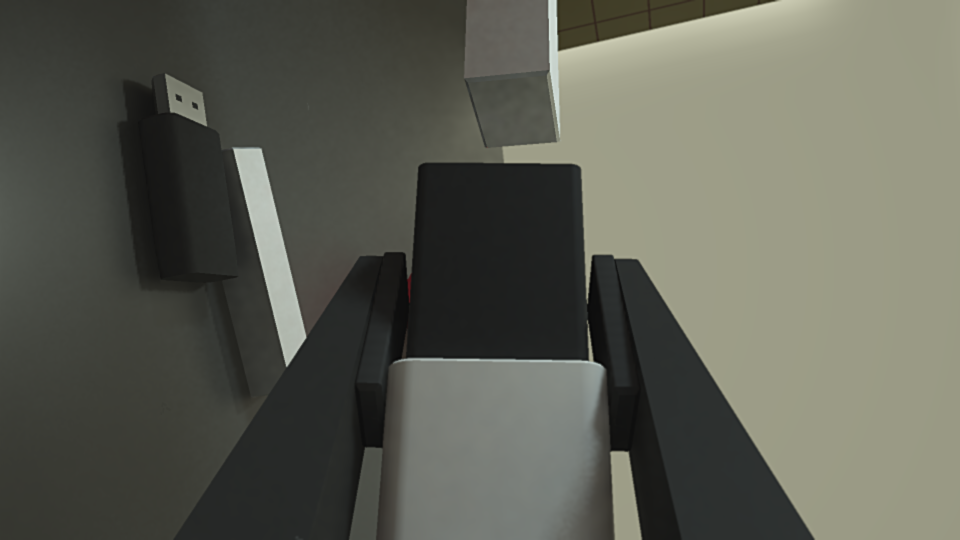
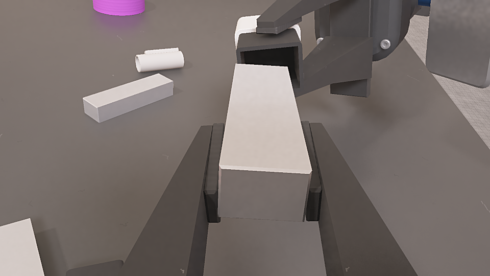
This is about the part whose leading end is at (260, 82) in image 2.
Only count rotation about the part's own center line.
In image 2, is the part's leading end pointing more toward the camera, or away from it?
Away
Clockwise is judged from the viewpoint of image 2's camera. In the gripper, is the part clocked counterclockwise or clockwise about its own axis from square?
Clockwise
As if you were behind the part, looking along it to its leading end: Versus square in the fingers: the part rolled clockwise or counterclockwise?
Clockwise
